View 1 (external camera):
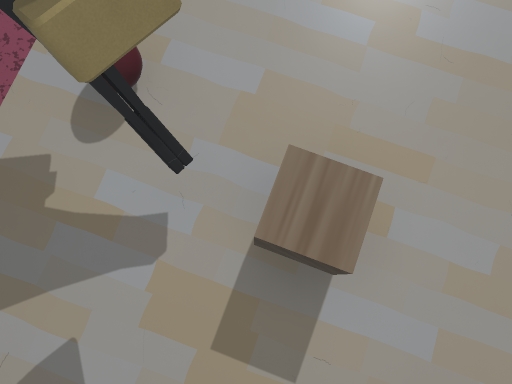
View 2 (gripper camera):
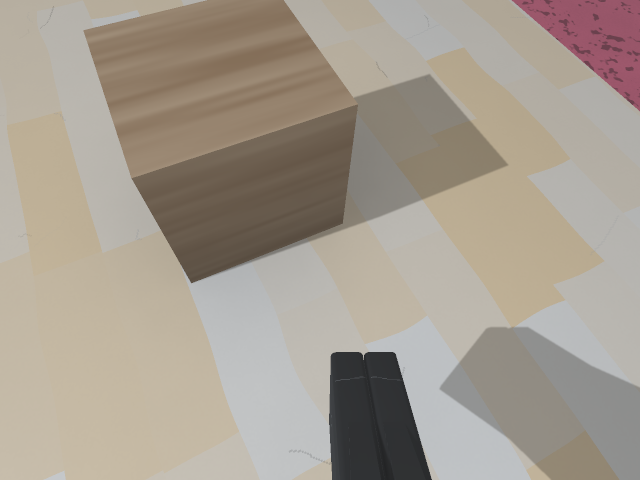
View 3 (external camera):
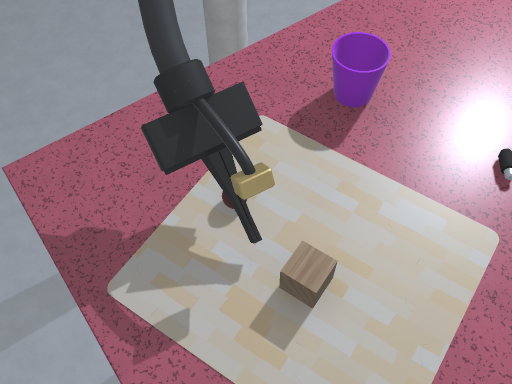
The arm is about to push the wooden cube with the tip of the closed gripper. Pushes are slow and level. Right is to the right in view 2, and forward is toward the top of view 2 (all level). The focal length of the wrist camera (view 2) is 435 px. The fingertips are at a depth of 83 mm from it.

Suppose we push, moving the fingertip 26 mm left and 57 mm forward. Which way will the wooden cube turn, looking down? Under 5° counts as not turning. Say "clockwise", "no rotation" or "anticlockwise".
no rotation

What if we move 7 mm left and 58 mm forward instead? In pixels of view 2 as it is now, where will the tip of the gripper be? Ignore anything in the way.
[321, 154]

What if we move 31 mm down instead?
[348, 412]

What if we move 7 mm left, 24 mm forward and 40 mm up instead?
[334, 152]

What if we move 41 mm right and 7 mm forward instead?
[564, 350]

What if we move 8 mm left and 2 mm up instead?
[318, 385]
